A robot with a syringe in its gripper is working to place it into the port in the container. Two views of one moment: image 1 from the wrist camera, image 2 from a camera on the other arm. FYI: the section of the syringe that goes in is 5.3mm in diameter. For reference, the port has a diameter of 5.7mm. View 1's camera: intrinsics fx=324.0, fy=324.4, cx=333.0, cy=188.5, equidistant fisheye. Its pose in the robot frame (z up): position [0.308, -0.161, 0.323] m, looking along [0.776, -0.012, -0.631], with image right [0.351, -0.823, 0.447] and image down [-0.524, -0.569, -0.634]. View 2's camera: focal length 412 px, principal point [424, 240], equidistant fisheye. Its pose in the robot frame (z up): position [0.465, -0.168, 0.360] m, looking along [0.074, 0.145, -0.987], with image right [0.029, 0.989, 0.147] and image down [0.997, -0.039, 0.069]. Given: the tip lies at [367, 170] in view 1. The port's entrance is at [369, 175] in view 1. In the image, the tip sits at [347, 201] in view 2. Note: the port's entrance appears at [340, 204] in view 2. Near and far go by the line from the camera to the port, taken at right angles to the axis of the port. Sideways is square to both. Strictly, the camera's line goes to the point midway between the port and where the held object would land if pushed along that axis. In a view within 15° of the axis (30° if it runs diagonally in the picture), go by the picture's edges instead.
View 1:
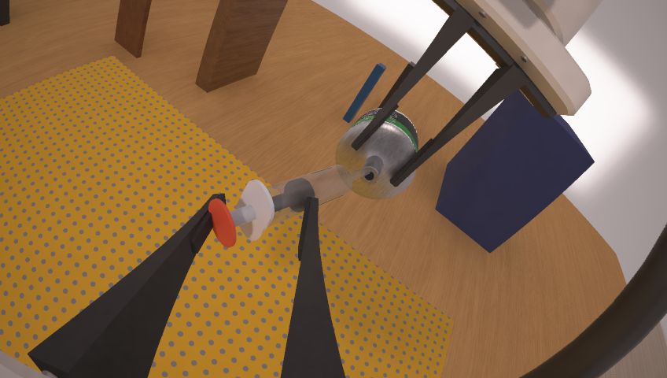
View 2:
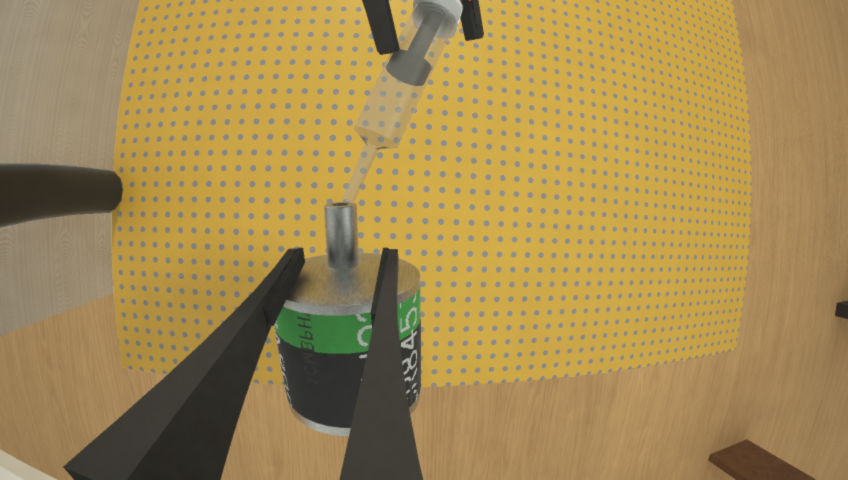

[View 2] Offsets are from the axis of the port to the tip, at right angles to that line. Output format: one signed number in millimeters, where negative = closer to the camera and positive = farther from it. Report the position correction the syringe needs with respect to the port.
2.9

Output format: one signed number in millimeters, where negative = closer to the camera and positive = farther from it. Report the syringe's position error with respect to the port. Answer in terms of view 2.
-2.9

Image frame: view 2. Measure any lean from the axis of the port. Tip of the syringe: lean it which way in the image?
Right

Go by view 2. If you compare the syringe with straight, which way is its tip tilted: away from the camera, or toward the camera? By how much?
Toward the camera, 12 degrees

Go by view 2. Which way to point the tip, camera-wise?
Away from the camera.

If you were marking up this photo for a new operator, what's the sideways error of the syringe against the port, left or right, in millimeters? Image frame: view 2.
Right, 2.5 mm

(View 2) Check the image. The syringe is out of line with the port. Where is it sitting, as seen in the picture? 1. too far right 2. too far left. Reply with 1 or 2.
1

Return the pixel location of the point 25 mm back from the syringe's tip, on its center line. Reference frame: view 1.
[337, 181]

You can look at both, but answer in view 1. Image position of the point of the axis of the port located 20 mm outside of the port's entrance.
[363, 189]

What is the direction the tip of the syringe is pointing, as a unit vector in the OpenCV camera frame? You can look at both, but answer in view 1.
[0.68, -0.26, 0.68]

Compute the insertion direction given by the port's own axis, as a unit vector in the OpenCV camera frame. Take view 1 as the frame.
[0.26, -0.39, 0.88]

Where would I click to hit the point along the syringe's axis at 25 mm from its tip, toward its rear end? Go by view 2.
[378, 133]

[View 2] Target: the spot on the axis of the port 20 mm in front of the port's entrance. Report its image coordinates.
[338, 144]

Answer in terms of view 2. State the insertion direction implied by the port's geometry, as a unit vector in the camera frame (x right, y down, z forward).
[0.00, 0.97, 0.26]

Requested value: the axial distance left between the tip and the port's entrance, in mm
1.5 mm

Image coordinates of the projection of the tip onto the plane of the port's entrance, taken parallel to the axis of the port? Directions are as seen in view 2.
[347, 205]

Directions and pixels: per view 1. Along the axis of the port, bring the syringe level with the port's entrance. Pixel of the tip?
[368, 169]
